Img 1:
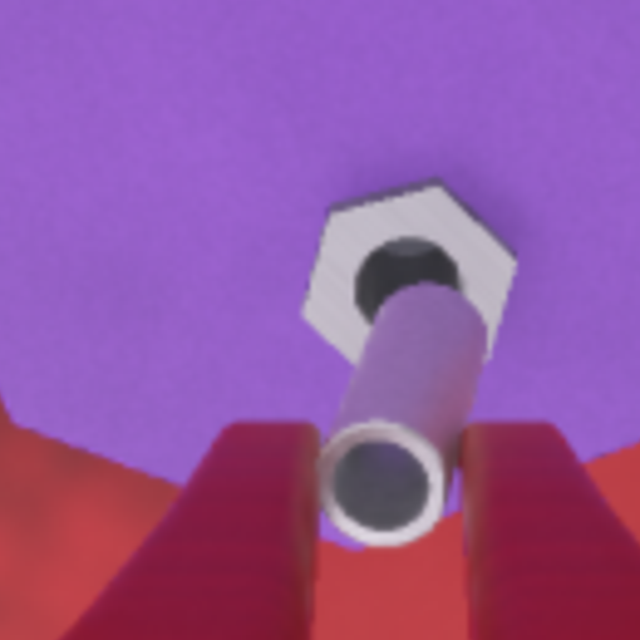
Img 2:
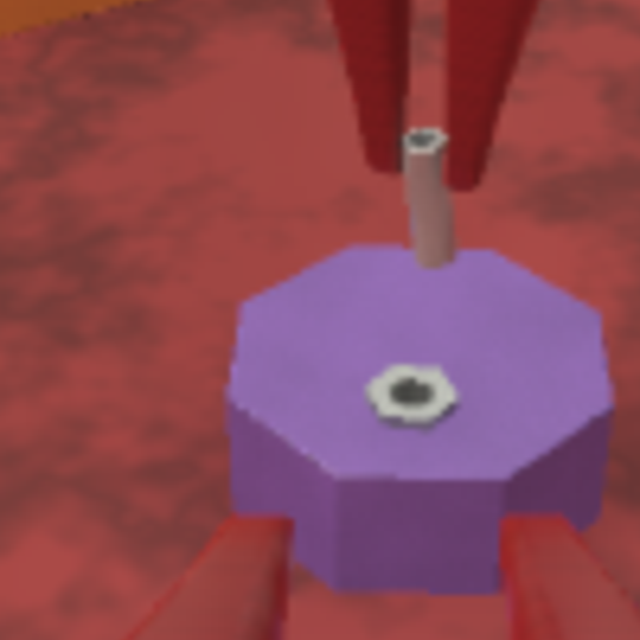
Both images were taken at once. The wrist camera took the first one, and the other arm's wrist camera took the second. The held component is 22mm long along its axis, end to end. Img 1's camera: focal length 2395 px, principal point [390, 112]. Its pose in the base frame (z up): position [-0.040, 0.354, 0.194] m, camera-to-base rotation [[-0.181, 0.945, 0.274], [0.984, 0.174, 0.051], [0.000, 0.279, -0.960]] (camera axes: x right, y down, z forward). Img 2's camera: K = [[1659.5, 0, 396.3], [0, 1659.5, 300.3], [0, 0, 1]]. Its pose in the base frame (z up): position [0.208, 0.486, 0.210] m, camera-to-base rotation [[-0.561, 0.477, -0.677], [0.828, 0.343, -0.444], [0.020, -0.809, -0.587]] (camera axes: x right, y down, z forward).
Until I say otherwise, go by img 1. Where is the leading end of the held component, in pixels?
[430, 338]
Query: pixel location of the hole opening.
[409, 289]
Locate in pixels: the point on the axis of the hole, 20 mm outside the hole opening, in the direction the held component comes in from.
[411, 397]
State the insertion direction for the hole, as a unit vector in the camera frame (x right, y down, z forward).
[0.00, -0.28, 0.96]
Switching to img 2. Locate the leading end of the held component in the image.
[435, 256]
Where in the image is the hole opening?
[411, 391]
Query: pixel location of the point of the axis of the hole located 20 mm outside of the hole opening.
[414, 297]
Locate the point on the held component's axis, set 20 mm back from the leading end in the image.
[424, 149]
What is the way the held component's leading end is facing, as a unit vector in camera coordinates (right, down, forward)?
[0.10, 0.84, 0.53]
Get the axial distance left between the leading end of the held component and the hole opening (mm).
25 mm
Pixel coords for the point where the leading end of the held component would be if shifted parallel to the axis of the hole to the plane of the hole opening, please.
[431, 374]
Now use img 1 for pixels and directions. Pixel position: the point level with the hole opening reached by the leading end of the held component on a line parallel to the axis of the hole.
[424, 211]
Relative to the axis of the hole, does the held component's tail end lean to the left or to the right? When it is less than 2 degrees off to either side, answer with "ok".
left
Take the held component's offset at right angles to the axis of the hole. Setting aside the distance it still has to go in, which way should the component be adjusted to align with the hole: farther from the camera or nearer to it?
Farther
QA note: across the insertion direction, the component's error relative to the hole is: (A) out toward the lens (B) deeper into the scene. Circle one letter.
A
